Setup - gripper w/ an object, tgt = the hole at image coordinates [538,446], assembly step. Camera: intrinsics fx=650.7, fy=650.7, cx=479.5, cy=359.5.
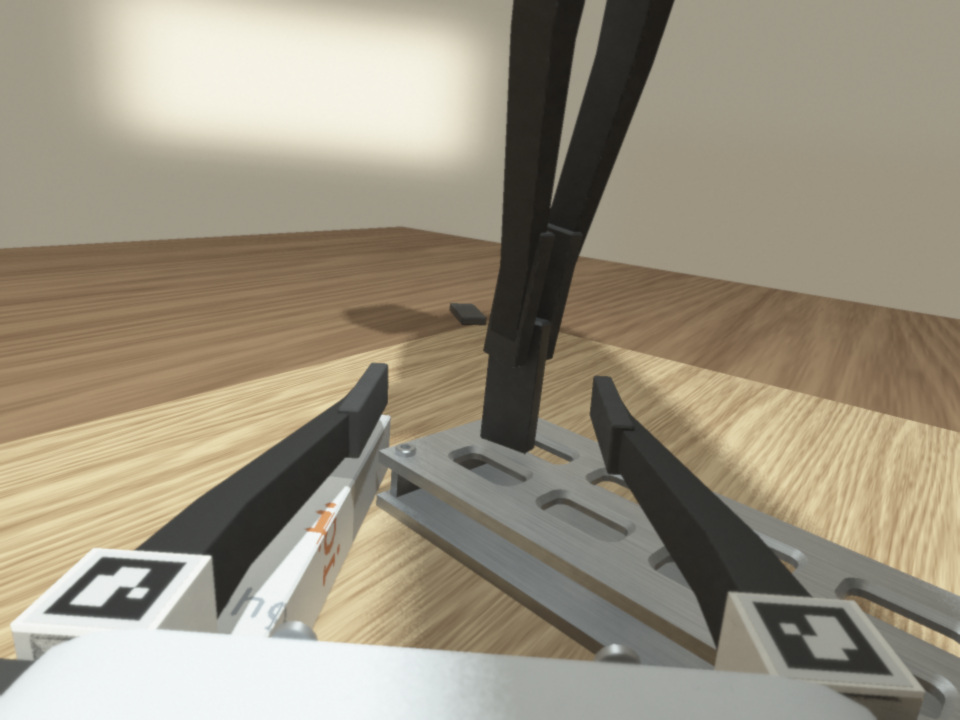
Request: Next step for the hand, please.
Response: Twist the object 11° clockwise, as seen from its upper end. Move the object 10.0 mm right and 6.3 mm away from the camera. Then slide it straight in.
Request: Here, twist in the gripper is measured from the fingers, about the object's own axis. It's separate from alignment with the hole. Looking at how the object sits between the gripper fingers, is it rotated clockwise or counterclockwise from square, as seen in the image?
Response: Counterclockwise
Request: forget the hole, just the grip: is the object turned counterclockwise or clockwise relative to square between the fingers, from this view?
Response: counterclockwise
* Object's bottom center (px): (506, 444)
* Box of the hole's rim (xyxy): [500, 429, 578, 464]
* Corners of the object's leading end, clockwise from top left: (481, 438), (489, 434), (532, 450), (525, 454)
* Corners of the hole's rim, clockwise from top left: (500, 437), (523, 429), (578, 454), (556, 464)
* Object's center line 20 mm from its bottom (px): (513, 382)
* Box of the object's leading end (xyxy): [481, 434, 532, 454]
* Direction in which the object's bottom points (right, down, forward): [-0.10, 0.95, 0.29]
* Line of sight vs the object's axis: 66°
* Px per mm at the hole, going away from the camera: 1.3
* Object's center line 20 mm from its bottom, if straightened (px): (513, 382)
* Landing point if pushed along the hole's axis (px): (505, 450)
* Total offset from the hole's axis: 11.8 mm
